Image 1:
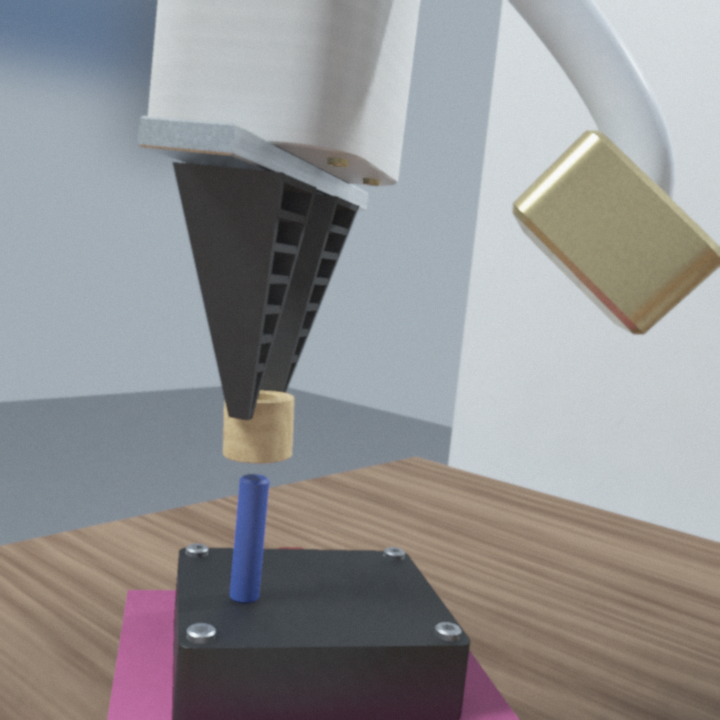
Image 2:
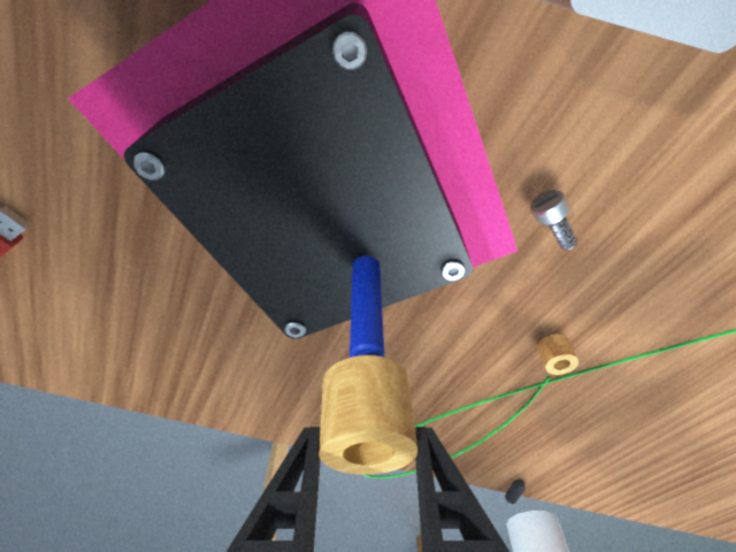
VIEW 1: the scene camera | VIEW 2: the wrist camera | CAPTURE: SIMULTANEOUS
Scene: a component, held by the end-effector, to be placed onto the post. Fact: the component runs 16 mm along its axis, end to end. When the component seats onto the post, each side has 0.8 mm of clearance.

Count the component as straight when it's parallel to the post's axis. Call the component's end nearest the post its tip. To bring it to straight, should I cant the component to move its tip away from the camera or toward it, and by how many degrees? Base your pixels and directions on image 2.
Tip away from the camera, 3°

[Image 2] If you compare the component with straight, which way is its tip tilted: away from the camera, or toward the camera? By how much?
Toward the camera, 3 degrees
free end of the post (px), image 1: (254, 477)
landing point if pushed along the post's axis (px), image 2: (365, 357)
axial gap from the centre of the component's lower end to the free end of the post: 6.3 mm
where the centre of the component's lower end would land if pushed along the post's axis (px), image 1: (255, 477)
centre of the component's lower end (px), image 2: (365, 380)
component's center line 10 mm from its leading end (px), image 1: (258, 418)
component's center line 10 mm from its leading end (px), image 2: (367, 424)
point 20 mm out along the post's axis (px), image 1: (261, 404)
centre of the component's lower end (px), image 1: (257, 454)
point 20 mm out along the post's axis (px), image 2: (367, 441)
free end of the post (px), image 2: (367, 357)
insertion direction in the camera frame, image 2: [-0.01, -0.63, 0.77]
